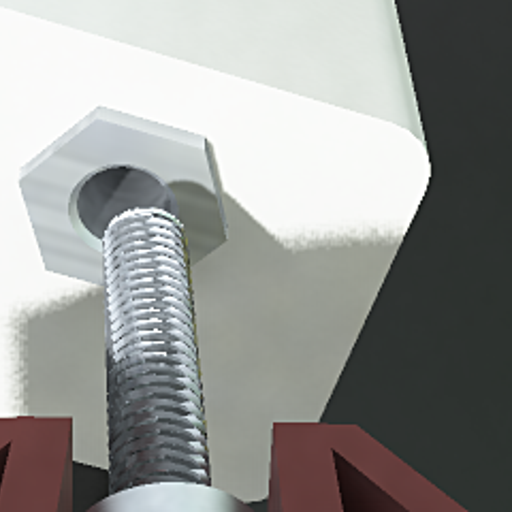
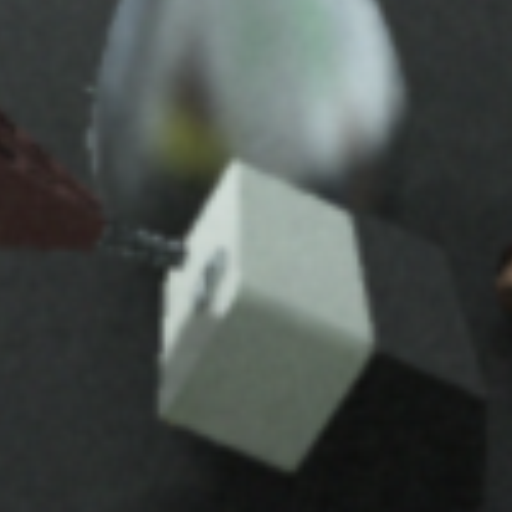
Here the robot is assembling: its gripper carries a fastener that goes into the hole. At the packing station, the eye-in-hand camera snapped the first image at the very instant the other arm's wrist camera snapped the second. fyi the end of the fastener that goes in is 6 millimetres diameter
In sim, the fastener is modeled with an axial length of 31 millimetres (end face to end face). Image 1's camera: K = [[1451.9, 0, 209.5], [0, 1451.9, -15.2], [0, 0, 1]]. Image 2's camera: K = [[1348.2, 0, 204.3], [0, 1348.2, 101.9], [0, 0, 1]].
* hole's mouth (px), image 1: (123, 211)
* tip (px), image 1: (144, 238)
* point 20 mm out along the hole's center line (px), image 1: (99, 390)
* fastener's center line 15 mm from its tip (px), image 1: (155, 397)
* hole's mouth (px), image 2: (205, 278)
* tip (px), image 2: (184, 258)
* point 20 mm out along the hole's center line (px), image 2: (127, 243)
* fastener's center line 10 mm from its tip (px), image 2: (143, 245)
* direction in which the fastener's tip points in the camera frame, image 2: [0.91, 0.32, 0.26]
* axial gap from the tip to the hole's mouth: 7.1 mm
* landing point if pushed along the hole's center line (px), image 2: (211, 271)
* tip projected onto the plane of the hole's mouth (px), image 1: (150, 183)
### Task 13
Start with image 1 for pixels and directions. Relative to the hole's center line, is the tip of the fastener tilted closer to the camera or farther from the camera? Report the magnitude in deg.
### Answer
5 degrees closer
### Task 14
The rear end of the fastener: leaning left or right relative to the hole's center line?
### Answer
right
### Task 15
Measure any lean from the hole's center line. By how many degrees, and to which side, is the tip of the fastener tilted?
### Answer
6° to the left
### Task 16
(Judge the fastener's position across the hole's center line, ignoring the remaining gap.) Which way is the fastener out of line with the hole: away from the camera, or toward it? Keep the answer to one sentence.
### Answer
It is out of line toward the camera.
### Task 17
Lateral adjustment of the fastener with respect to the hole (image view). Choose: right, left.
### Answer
Left
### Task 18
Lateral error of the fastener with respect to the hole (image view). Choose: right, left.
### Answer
Right
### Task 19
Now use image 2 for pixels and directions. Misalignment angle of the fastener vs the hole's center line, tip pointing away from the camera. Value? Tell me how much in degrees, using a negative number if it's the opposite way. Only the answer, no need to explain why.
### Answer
5
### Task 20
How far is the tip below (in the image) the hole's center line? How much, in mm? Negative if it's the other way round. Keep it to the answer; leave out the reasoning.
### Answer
-2.1
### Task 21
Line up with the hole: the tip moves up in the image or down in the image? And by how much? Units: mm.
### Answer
2.1 mm down
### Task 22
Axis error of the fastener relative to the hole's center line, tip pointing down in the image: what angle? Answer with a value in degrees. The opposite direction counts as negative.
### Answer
-6
